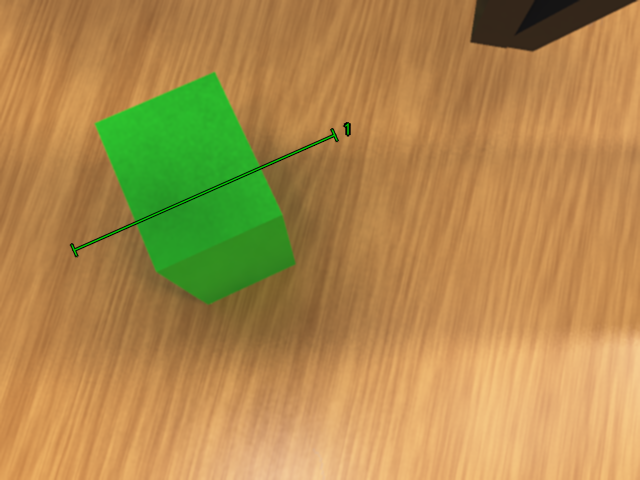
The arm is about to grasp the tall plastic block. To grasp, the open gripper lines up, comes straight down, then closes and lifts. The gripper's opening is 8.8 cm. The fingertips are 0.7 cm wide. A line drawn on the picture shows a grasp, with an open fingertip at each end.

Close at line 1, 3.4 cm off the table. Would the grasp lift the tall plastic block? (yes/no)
yes

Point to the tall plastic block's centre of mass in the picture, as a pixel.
(211, 204)
